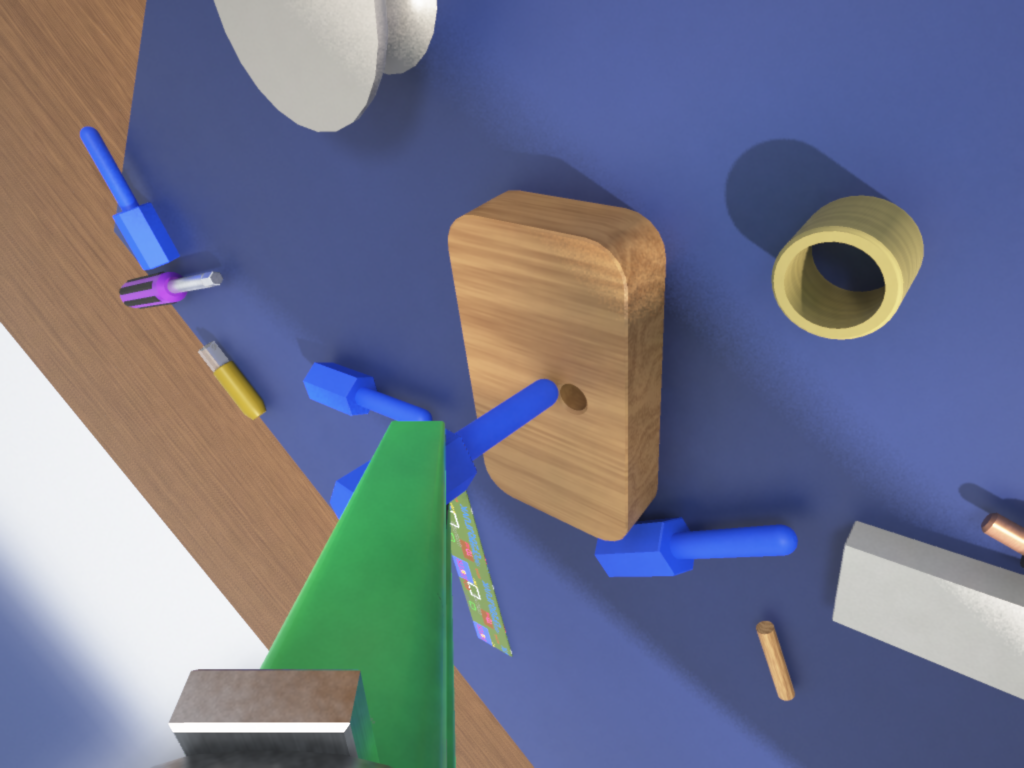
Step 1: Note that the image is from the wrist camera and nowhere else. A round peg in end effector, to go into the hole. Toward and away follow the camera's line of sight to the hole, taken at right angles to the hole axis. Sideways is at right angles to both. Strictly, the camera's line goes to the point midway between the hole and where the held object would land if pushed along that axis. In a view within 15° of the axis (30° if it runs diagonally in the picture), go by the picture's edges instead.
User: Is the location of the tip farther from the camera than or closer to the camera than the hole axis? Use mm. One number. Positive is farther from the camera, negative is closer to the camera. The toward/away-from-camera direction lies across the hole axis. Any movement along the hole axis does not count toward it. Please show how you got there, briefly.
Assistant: Tip at (552, 387), hole at (571, 398)
Gap along the axis ≈ 0.3 mm
Pushed straight in, it lands at (553, 386)
Its miss has a component of 5.0 px farther from the camera
Scale that way ≈ 2.17 px/mm
Offset = 5.0 / 2.17 = 2.3 mm
Final answer: 2.3

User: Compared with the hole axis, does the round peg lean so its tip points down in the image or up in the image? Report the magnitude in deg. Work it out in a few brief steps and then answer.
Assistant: Tip at (552, 387)
30 mm back along its center line: (483, 433)
If it were straight, that would be at (490, 444)
The difference has a component of 12.5 px up in the image
At about 3.67 px/mm, that's 12.5 / 3.67 = 3.4 mm
Its tail end leans asin(3.4 / 30) = 7° that way, so its tip points down in the image
Final answer: Down, 7°

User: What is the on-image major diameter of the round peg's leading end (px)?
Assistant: 13 px

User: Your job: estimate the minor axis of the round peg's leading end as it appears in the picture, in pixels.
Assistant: 9 px

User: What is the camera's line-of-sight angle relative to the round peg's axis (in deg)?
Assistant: 49°

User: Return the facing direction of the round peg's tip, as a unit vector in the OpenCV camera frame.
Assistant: [0.67, -0.42, 0.62]
